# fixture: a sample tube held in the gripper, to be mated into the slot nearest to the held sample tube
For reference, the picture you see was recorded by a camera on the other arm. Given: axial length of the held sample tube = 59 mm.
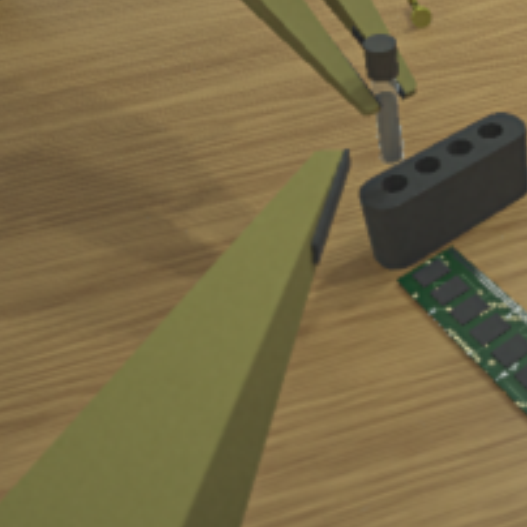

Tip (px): [392, 158]
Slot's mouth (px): [394, 183]
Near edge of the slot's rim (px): [396, 192]
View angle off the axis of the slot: 51.2°
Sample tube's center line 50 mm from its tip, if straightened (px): [371, 57]
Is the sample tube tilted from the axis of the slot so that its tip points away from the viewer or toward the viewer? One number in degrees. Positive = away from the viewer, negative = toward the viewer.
5.0
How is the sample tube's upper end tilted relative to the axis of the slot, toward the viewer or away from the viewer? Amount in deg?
Toward, 5.0°
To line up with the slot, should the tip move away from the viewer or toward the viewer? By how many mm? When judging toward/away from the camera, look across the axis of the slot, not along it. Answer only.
0 mm
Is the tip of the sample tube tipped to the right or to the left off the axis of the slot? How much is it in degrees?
Left, 4.0°
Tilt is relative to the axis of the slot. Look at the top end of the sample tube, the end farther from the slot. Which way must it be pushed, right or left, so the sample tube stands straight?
Left
